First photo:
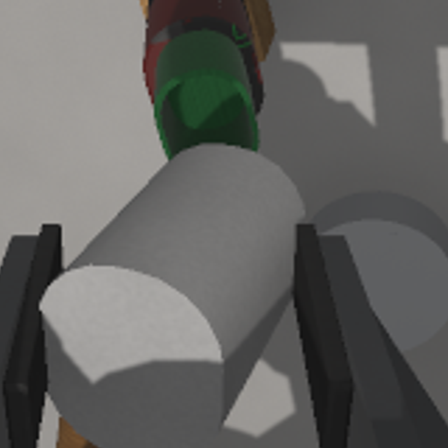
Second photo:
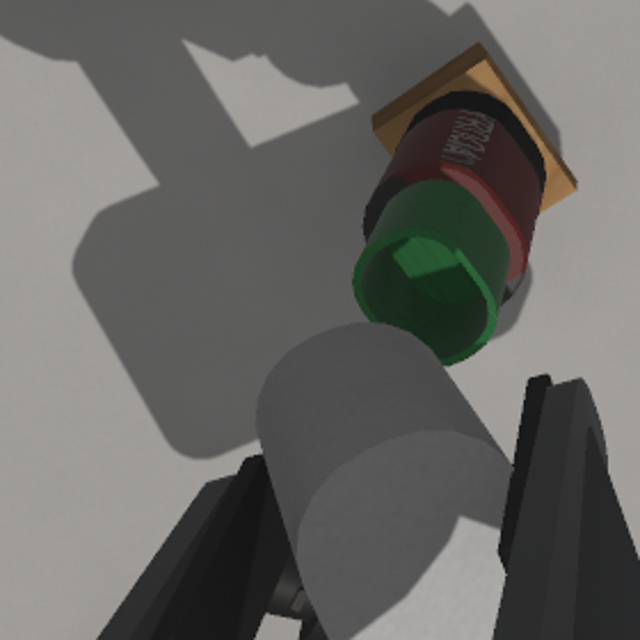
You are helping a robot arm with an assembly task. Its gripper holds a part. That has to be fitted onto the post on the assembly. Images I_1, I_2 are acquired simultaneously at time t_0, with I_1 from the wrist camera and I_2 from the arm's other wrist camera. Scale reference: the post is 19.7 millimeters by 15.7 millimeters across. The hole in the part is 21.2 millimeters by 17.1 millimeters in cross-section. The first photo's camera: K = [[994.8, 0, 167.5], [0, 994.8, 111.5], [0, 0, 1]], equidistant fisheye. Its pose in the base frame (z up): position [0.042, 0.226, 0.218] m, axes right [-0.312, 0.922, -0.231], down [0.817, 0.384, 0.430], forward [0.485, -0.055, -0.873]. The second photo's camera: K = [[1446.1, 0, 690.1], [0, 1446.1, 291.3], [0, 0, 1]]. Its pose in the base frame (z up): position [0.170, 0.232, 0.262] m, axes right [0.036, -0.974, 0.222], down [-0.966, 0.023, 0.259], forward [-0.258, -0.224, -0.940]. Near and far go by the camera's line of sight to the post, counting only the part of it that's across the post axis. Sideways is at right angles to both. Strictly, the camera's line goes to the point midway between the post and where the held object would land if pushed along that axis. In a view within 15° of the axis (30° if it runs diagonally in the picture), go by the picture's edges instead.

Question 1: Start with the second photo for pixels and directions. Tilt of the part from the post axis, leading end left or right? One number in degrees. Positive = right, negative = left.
-17

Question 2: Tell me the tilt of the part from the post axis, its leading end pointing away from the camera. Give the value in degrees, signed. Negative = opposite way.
13

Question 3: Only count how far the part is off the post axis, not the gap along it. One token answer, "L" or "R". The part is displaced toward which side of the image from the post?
L

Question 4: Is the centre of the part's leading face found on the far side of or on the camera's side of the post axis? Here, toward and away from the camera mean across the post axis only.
far side

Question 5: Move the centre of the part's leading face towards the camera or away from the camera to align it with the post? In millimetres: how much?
towards, 1.2 mm

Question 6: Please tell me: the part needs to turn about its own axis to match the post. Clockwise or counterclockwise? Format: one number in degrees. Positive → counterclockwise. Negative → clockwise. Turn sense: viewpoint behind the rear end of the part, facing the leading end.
16
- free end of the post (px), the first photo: [207, 126]
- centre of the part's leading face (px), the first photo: [228, 231]
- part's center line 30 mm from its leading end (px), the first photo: [136, 359]
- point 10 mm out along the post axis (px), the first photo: [208, 152]
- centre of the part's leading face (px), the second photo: [364, 431]
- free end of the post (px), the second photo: [425, 299]
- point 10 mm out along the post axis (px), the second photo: [413, 331]
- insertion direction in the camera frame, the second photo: [-0.03, -0.39, 0.92]
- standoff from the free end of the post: 34.7 mm
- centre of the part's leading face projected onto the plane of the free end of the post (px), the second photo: [412, 304]
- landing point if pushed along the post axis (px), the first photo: [218, 125]
